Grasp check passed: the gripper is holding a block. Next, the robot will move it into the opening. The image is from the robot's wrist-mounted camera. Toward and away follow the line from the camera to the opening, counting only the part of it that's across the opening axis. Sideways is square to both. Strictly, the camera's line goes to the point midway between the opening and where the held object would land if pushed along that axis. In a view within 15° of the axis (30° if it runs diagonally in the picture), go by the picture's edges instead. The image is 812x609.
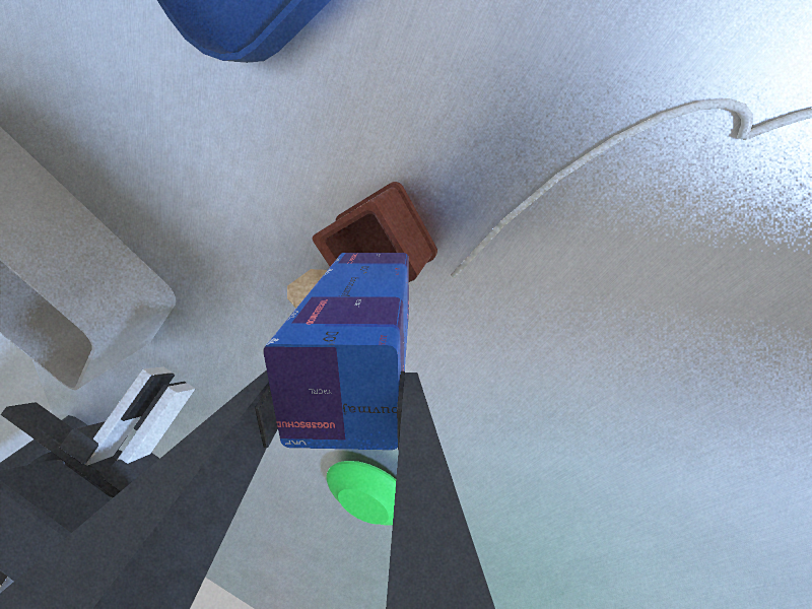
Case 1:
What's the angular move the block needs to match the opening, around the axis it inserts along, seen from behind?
30 degrees counterclockwise
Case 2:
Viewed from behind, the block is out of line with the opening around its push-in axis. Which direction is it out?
Clockwise
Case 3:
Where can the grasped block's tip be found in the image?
(375,285)
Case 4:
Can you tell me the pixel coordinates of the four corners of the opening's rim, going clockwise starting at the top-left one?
(321,241), (370,212), (406,273), (356,295)
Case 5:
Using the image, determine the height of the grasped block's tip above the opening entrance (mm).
9.0 mm
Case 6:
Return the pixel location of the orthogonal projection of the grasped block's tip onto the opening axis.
(355,264)
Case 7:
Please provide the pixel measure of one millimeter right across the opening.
2.0
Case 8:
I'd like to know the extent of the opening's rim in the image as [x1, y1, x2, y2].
[321, 212, 406, 295]
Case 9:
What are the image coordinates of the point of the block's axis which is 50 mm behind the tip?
(358,333)
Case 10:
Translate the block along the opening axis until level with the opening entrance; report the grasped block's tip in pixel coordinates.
(382,277)
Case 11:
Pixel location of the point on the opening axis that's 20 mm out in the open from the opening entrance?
(344,274)
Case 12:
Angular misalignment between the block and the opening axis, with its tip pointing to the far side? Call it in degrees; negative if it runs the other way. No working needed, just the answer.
18
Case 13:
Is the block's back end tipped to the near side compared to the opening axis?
yes
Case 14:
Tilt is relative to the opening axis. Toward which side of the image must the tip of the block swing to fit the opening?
Right
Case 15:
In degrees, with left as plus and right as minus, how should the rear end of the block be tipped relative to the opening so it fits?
+6°
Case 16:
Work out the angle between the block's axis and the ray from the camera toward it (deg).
21°
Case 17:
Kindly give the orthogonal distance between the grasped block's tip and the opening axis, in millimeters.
13.8 mm
